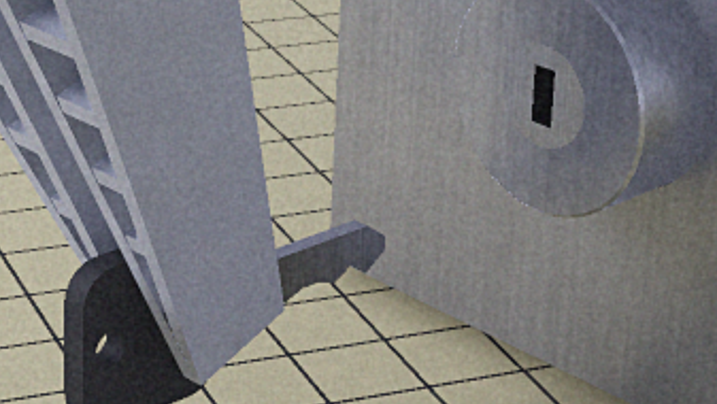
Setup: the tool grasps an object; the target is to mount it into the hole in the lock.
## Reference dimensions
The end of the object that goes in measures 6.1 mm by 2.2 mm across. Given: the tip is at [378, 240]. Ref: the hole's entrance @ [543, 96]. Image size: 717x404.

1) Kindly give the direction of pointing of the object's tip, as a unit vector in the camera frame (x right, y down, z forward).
[0.73, -0.17, 0.67]
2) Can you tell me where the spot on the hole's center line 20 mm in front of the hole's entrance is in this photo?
[419, 138]
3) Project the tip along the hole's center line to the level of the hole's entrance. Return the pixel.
[416, 225]
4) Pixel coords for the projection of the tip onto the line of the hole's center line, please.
[504, 109]
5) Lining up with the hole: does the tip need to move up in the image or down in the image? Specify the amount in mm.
up, 9 mm
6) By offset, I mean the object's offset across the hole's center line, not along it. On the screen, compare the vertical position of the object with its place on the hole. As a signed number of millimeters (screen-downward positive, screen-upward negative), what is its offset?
+9 mm
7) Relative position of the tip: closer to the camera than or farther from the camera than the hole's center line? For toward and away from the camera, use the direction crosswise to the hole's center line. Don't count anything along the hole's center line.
farther
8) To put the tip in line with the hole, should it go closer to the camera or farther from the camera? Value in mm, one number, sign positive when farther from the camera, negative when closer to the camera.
-27
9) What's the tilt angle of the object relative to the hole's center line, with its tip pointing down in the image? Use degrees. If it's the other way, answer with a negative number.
0
